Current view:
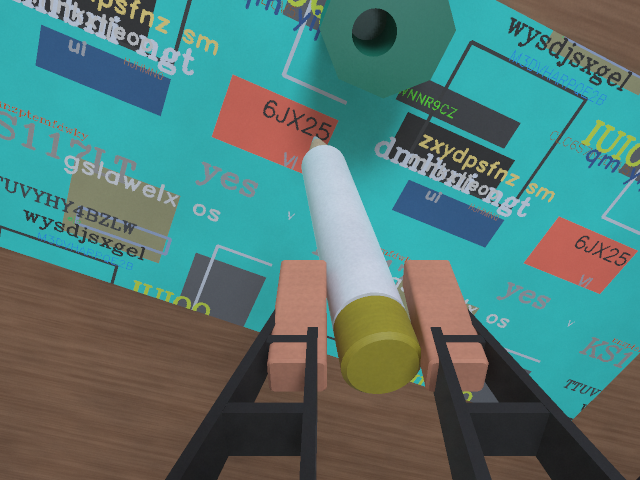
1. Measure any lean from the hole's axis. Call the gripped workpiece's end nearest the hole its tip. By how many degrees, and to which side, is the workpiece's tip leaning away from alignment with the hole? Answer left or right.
7 degrees, left
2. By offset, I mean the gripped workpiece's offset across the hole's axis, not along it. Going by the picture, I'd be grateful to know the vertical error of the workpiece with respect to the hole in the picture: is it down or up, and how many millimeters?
Down, 37.5 mm
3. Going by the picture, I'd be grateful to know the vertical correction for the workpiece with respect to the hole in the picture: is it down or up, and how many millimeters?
Up, 37.5 mm
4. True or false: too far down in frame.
True
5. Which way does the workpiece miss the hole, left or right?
left
